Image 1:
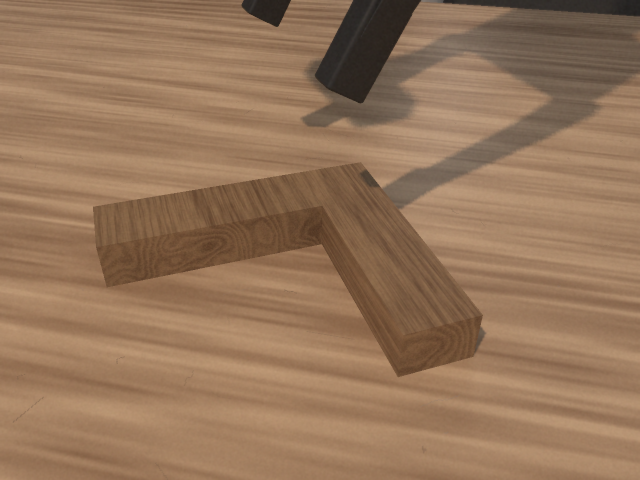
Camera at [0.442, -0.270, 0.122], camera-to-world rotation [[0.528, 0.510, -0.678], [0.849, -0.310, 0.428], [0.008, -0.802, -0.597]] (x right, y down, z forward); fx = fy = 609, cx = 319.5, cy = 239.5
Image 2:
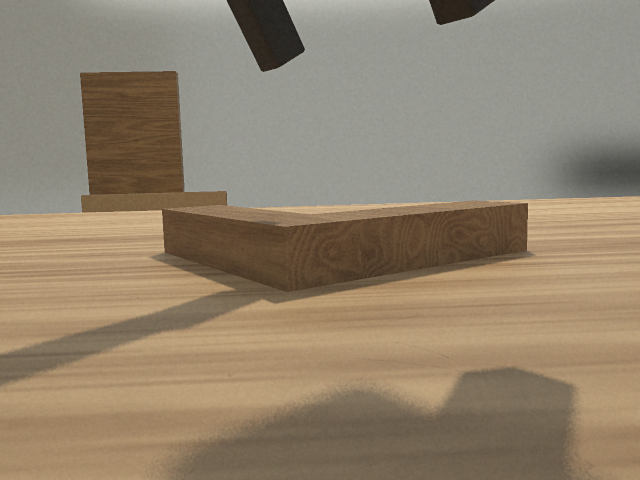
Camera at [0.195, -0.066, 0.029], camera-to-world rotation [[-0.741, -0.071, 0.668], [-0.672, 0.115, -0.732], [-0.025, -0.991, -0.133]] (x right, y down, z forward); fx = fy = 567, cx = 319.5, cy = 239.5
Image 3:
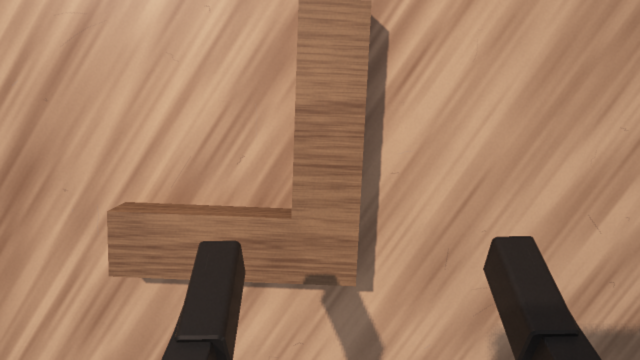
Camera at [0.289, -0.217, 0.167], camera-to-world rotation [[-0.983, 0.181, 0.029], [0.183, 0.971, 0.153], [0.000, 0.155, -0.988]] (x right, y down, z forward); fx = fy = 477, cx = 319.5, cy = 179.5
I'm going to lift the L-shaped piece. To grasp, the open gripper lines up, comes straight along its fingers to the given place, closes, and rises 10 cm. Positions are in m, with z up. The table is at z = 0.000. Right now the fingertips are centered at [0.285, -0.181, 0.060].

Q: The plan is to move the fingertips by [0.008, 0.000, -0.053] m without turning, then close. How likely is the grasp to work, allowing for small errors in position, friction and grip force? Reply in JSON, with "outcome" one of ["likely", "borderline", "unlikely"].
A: {"outcome": "unlikely"}

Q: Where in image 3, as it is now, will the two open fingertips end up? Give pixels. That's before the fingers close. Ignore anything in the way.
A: [245, 212] and [410, 210]

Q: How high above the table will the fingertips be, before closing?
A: 0.006 m
